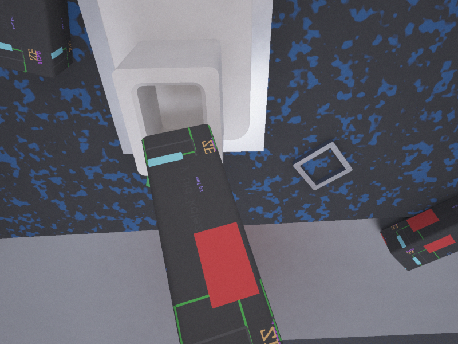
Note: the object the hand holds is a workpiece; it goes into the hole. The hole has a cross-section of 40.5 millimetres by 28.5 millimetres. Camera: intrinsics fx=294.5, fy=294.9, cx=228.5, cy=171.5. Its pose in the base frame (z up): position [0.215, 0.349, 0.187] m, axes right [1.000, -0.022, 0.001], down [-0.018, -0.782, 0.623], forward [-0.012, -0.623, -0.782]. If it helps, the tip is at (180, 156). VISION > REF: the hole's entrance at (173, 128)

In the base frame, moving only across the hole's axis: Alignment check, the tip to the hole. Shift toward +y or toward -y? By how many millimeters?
+y, 3.9 mm
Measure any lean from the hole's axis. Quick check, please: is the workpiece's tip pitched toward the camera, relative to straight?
Yes
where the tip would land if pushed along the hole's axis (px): (185, 135)
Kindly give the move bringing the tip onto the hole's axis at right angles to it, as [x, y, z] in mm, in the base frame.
[-5.1, 3.9, 0.0]
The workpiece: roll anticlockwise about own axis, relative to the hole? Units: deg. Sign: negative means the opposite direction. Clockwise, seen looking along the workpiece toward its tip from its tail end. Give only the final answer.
0
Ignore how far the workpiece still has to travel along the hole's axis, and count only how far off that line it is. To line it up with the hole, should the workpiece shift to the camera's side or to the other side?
the camera's side
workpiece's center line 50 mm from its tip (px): (210, 270)
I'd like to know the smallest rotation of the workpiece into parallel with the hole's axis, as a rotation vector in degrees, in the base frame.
[-22, -17, 0]
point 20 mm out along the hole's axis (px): (166, 152)
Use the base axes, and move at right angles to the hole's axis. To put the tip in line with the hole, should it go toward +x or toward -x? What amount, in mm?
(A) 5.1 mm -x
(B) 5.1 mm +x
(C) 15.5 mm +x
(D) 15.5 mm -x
A
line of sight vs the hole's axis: 32°
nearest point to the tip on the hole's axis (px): (167, 149)
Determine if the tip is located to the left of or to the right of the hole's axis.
right
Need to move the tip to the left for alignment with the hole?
yes
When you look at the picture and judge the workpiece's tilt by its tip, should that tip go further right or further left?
The tip should go further right.
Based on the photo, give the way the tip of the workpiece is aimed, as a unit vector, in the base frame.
[-0.28, 0.37, -0.89]
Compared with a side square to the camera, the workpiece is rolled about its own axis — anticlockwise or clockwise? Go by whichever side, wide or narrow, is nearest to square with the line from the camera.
clockwise
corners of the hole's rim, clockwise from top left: (134, 87), (200, 86), (206, 162), (151, 163)
